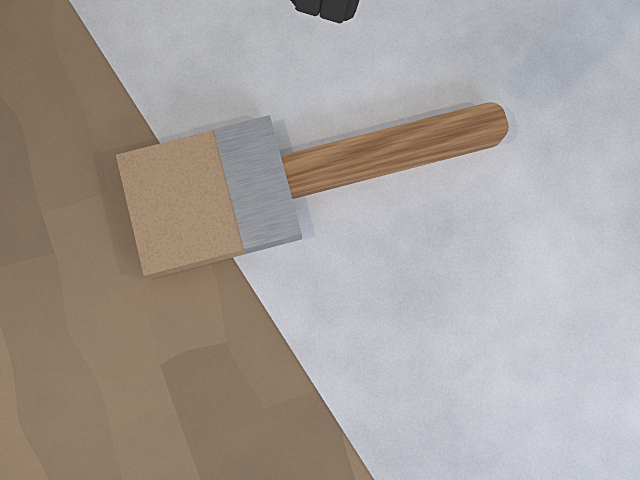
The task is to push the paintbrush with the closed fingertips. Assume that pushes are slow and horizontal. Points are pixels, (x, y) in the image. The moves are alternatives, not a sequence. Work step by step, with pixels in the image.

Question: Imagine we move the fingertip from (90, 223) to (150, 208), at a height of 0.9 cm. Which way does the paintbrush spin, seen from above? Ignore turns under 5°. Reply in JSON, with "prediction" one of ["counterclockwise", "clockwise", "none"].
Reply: Center of mass: (276, 180)
The line of the push goes through the center of mass.
That leaves almost no lever to turn it.
Answer: {"prediction": "none"}

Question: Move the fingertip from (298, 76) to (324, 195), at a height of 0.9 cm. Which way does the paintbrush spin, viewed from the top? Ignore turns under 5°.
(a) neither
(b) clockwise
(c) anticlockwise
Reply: Center of mass: (276, 180)
Looking along the push, its line passes 2.0 cm left of the center of mass.
Pushing on the left turns it clockwise.
Answer: b

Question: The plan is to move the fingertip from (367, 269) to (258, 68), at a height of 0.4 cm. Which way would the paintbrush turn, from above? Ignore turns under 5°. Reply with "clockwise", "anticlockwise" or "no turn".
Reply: Center of mass: (276, 180)
Looking along the push, its line passes 1.7 cm right of the center of mass.
Pushing on the right turns it counterclockwise.
Answer: anticlockwise

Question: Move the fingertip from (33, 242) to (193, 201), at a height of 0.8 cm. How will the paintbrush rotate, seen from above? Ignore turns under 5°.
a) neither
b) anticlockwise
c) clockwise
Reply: Center of mass: (276, 180)
The line of the push goes through the center of mass.
That leaves almost no lever to turn it.
Answer: a

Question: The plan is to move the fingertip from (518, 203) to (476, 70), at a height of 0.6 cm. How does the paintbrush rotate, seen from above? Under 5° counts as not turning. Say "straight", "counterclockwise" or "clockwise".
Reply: Center of mass: (276, 180)
Looking along the push, its line passes 10.3 cm right of the center of mass.
Pushing on the right turns it counterclockwise.
Answer: counterclockwise

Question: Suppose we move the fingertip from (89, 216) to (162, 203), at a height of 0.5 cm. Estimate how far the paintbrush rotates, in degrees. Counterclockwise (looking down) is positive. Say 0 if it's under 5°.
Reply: Center of mass: (276, 180)
The line of the push goes through the center of mass.
That leaves almost no lever to turn it.
Answer: 0
